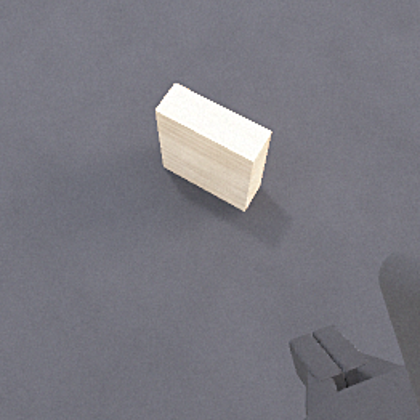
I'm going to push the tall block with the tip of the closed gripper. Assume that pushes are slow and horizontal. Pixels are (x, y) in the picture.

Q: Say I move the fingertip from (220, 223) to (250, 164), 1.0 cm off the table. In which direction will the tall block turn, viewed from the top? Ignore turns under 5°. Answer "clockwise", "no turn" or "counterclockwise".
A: counterclockwise

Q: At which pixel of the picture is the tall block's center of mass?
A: (211, 151)

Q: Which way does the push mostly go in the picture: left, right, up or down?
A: up
